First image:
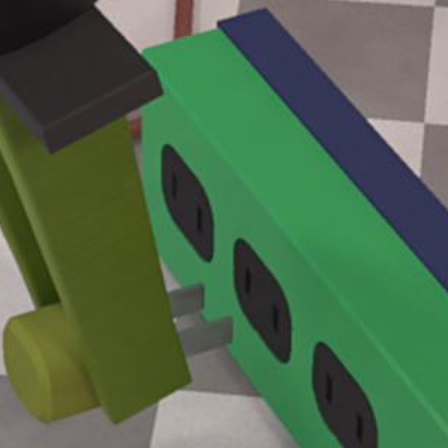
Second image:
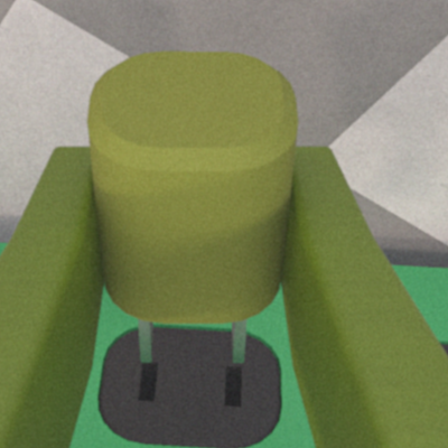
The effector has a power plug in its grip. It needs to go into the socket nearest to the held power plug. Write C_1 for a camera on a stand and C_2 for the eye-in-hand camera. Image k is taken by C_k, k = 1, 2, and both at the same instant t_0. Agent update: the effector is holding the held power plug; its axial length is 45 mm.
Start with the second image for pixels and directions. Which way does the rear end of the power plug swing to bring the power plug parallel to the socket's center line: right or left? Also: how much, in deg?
right, 1°
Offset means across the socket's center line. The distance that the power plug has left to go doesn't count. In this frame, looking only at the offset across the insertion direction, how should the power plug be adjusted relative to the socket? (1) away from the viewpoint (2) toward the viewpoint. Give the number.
1
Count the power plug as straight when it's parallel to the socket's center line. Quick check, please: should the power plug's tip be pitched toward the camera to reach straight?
Yes
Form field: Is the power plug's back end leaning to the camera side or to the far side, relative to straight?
The back end leans 2° to the camera side.
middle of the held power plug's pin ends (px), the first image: (217, 311)
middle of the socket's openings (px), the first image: (261, 300)
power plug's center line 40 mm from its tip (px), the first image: (42, 366)
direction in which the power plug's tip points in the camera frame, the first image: [0.89, -0.24, 0.38]
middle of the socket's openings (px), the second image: (190, 383)
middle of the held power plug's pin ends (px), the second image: (192, 345)
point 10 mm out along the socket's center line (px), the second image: (192, 342)
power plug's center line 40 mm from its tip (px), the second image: (192, 131)
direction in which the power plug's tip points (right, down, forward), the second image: [0.00, 0.66, 0.75]
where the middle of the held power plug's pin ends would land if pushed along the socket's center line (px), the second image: (190, 387)
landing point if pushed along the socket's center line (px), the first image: (261, 297)
